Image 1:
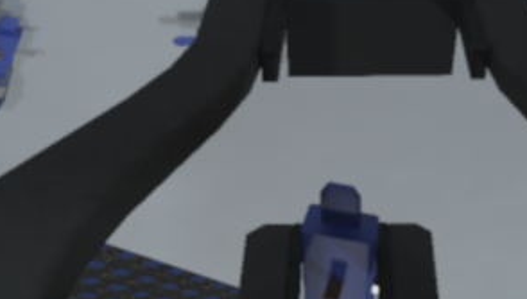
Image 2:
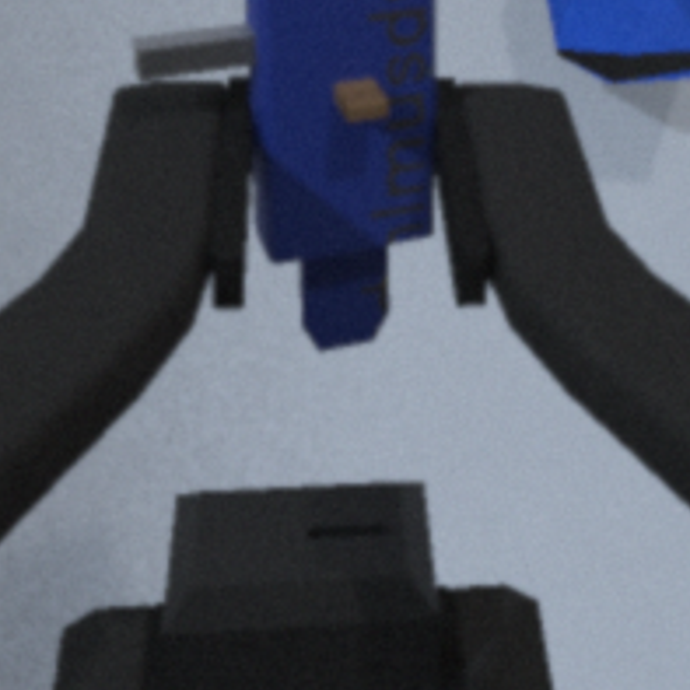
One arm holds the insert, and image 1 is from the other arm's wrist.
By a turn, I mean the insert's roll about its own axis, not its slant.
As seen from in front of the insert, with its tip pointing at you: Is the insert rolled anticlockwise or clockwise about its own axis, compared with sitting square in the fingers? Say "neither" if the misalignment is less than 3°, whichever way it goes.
Clockwise
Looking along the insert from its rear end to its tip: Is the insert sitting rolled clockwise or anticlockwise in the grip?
Anticlockwise
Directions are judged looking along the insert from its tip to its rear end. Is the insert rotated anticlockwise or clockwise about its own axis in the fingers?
Clockwise
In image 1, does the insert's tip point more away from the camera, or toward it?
Toward
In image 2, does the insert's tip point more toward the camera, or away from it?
Away
